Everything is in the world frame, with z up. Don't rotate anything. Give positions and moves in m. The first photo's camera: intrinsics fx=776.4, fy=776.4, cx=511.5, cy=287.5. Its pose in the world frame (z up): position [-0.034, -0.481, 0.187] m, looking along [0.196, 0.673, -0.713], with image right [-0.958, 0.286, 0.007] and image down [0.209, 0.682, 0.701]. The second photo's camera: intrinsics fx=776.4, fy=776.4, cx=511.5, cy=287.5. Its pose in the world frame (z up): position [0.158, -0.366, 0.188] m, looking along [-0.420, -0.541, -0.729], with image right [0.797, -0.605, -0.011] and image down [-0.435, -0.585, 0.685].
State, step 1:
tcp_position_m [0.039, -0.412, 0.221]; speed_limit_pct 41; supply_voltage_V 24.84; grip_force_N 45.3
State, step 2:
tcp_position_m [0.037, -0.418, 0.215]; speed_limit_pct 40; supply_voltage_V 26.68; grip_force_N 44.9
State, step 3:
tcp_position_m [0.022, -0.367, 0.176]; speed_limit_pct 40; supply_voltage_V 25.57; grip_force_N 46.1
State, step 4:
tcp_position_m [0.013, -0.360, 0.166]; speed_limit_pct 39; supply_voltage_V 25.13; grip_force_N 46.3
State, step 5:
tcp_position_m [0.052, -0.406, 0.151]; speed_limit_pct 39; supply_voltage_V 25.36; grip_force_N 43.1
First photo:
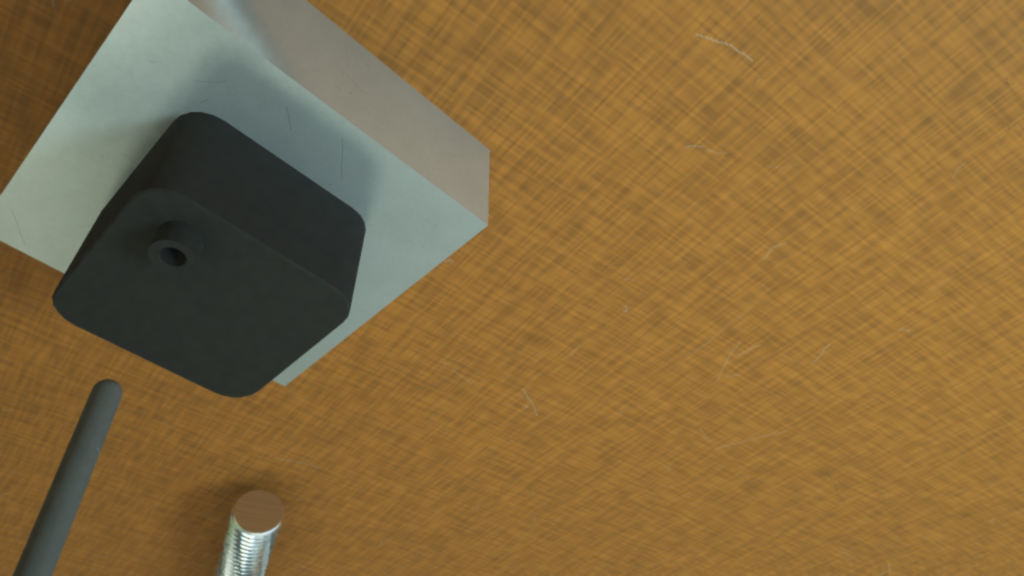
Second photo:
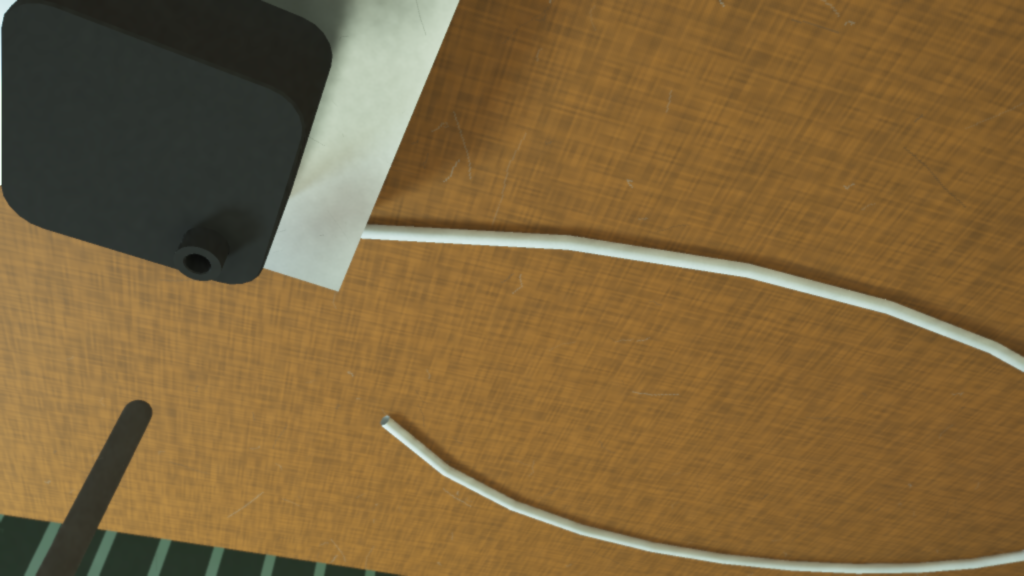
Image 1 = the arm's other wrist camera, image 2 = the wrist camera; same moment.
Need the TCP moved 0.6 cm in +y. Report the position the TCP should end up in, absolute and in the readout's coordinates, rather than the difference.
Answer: [0.052, -0.400, 0.151]

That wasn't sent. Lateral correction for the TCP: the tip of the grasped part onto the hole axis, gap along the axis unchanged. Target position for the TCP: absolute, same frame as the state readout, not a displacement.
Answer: [0.053, -0.404, 0.151]
